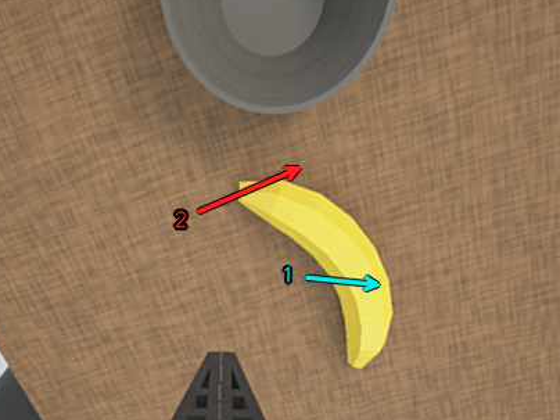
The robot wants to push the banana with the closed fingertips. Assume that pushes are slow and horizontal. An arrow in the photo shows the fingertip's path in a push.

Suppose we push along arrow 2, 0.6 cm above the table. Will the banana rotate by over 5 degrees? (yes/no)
yes

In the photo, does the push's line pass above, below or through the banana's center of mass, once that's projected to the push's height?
Above it

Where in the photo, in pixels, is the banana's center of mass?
(339, 267)

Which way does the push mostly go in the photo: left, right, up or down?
right

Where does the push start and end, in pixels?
From (199, 211) to (297, 168)
